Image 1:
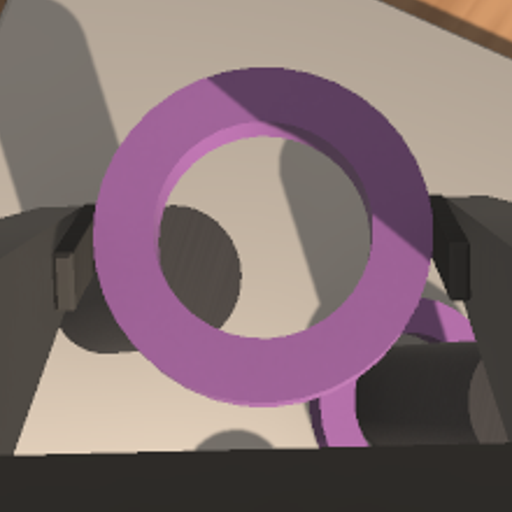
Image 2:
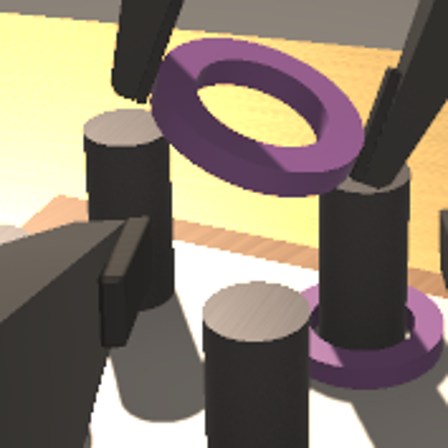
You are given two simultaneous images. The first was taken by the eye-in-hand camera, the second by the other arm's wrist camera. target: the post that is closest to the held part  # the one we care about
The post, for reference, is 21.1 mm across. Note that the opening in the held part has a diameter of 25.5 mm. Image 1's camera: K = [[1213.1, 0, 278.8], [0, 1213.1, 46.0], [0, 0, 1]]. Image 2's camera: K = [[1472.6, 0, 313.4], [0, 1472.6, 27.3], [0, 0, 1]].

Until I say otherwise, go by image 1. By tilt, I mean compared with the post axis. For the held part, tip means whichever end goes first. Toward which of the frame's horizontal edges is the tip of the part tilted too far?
Toward the bottom edge

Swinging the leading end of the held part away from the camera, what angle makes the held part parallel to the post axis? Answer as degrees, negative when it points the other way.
-18

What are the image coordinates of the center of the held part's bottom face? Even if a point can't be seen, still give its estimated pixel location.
(264, 237)

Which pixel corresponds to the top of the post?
(175, 275)

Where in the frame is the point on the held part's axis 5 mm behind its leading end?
(263, 228)

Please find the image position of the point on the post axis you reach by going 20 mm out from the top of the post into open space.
(214, 263)

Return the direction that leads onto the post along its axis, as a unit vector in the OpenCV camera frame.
[-0.34, 0.25, 0.91]

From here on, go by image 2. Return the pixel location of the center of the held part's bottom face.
(252, 127)

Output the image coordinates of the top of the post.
(256, 310)

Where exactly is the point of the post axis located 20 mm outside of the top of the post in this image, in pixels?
(254, 219)

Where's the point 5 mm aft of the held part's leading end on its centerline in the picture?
(261, 105)

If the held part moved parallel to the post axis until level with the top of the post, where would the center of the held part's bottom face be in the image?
(255, 314)

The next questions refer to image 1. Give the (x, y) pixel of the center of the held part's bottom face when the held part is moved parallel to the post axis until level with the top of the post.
(175, 266)

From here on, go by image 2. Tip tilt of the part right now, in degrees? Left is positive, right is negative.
+20°

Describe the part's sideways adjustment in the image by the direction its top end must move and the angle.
Left, 20°

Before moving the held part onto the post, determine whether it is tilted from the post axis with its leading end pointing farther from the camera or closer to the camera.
farther

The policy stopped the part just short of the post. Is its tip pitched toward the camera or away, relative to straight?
Its tip is pitched away from the camera.
